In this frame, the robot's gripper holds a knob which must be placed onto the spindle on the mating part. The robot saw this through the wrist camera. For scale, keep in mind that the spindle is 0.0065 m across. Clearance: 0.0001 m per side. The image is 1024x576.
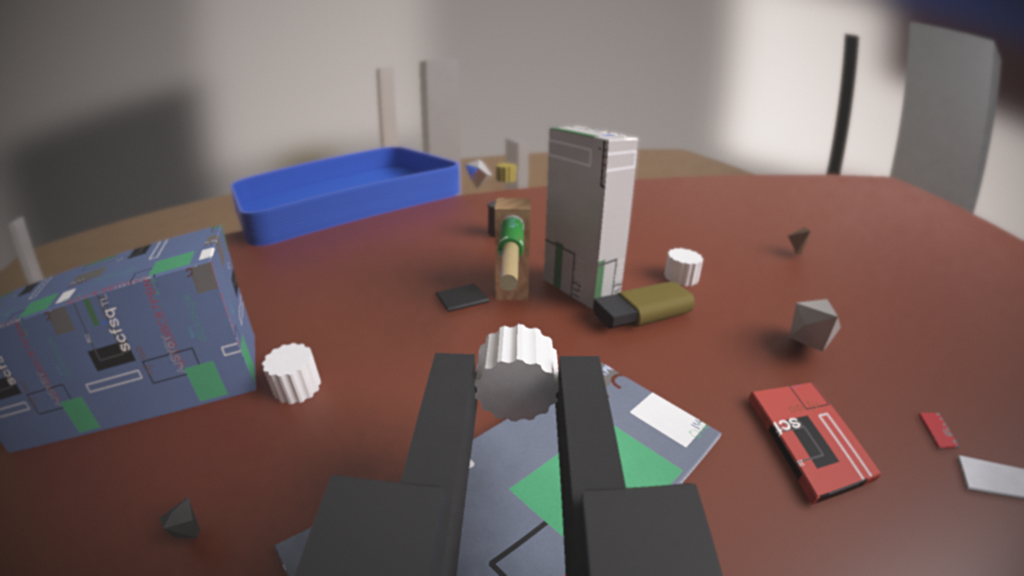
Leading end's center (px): (517, 356)
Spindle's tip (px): (508, 282)
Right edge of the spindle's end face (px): (517, 283)
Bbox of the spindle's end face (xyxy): [499, 274, 517, 290]
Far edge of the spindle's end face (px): (508, 290)
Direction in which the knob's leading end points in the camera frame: [0.02, -0.48, 0.88]
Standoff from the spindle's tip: 41.9 mm
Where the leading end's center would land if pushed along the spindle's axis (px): (519, 283)
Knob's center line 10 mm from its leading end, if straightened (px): (516, 380)
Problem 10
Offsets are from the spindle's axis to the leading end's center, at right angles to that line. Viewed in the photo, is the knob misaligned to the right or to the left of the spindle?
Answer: Right
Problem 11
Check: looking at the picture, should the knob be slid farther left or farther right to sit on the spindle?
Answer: Farther left
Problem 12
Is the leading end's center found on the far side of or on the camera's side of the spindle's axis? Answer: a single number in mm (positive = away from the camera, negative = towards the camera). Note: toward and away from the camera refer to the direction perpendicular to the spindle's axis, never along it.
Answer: +0.3
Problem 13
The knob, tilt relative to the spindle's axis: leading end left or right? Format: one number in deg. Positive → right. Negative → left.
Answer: 0
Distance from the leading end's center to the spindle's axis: 3.9 mm
